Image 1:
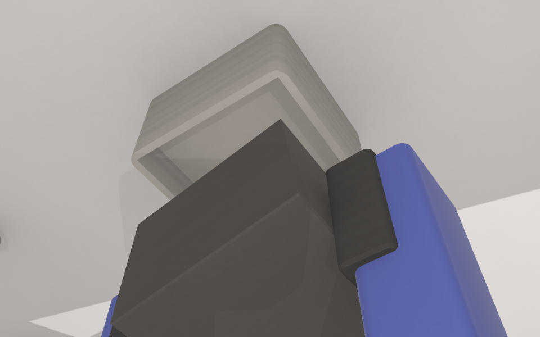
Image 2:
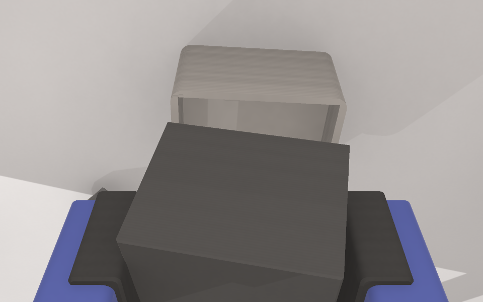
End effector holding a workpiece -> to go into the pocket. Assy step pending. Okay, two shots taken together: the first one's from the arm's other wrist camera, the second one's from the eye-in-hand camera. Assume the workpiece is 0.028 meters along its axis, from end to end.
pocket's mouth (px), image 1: [254, 178]
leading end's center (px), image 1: [263, 231]
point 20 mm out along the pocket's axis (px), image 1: [251, 244]
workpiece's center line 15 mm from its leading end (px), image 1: [268, 278]
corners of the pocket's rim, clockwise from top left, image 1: [136, 159], [278, 77], [365, 195], [236, 254]
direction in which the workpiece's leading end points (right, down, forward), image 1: [-0.07, -0.45, 0.89]
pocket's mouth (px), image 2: [253, 162]
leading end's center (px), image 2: [255, 189]
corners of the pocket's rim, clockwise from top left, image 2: [177, 97], [340, 105], [314, 214], [181, 209]
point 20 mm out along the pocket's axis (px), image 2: [255, 222]
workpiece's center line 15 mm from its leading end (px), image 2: [242, 247]
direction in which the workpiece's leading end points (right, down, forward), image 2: [0.19, -0.72, 0.67]
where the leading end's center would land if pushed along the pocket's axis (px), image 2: [254, 150]
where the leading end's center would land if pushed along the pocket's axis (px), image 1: [264, 188]
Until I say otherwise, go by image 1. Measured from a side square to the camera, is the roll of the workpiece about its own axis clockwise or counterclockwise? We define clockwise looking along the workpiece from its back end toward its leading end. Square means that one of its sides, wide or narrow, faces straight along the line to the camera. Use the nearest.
counterclockwise
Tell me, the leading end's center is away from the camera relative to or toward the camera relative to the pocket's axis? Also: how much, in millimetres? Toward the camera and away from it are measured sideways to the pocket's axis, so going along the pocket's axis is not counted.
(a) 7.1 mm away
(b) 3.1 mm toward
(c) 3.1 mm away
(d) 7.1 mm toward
c
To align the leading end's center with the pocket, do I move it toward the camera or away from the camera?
toward
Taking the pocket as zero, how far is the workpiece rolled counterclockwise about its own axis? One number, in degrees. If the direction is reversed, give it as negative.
3
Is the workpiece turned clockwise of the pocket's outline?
No.
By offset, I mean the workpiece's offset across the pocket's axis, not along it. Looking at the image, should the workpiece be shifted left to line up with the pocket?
Yes
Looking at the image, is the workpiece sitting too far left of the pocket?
No
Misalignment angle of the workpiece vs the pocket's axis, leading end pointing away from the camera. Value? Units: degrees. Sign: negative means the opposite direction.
12
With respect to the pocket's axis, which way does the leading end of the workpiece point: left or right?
left
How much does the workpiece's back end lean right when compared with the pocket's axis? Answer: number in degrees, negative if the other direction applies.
4
